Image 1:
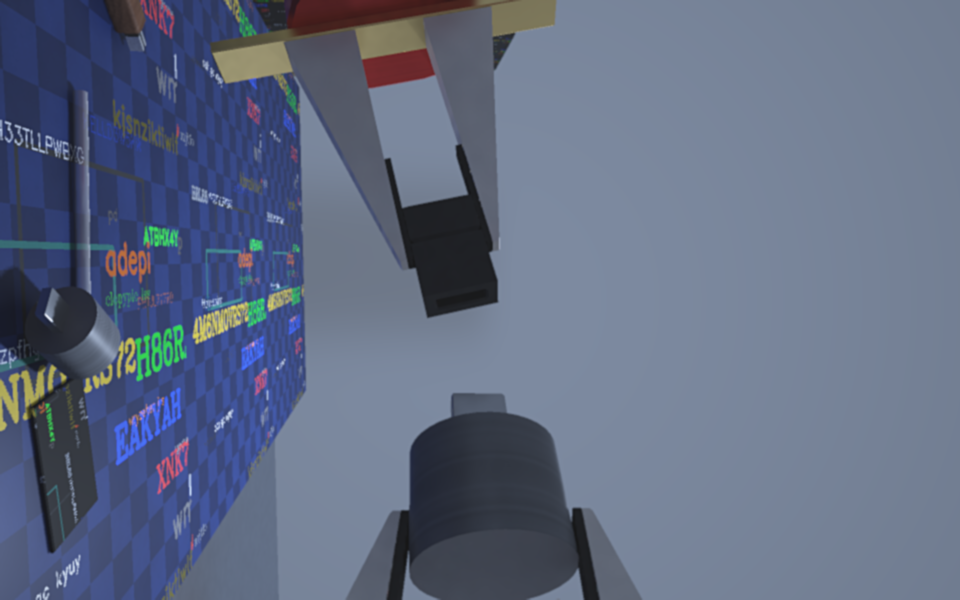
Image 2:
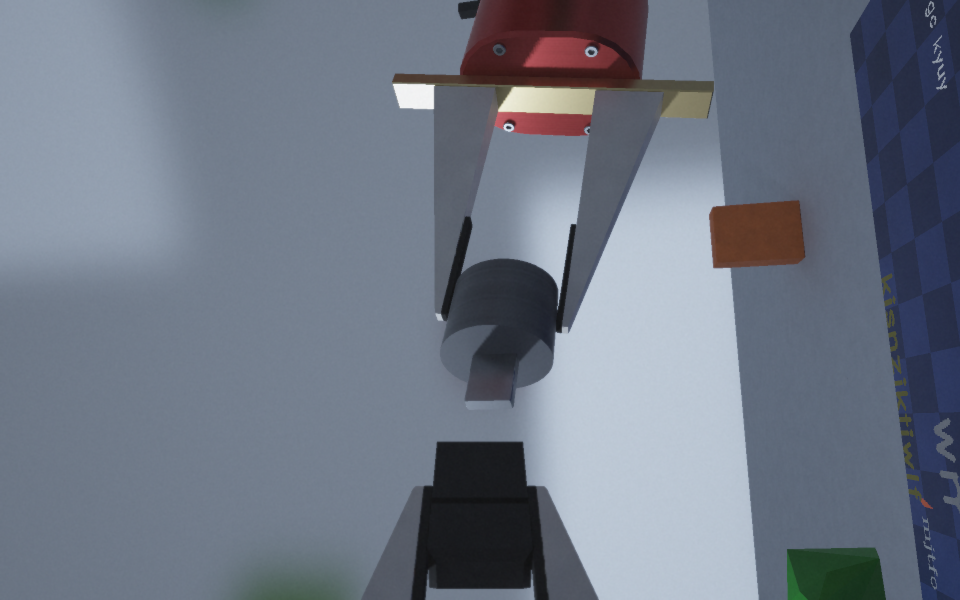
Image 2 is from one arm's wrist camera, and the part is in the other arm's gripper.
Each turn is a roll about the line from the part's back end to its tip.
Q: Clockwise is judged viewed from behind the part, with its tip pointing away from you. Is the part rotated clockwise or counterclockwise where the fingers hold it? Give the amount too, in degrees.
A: clockwise, 8°

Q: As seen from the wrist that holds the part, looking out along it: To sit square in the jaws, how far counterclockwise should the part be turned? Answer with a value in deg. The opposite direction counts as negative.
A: +8

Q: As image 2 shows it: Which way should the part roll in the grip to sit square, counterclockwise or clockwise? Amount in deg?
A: clockwise, 8°

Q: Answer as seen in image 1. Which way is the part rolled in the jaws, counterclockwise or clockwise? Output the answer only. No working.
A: clockwise
